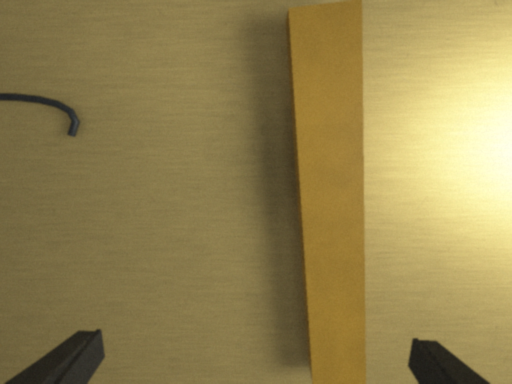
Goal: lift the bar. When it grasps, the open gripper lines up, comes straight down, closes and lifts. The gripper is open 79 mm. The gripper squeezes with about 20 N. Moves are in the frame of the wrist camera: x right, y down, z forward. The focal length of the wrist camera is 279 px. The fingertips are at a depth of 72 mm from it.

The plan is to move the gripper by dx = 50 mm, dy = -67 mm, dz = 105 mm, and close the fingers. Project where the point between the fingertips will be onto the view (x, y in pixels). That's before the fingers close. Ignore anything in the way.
[335, 148]

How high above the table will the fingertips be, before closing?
11 mm

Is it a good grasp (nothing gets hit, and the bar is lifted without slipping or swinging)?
Yes
